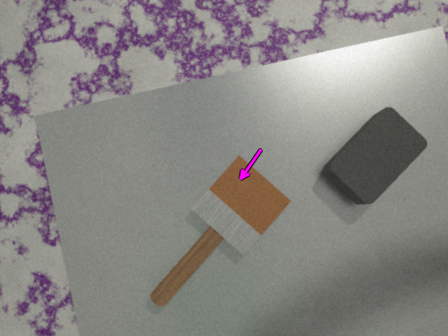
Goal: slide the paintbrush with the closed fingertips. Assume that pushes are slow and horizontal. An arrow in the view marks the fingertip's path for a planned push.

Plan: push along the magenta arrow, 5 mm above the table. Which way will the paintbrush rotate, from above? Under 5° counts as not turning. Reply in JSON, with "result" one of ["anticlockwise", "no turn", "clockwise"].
{"result": "no turn"}
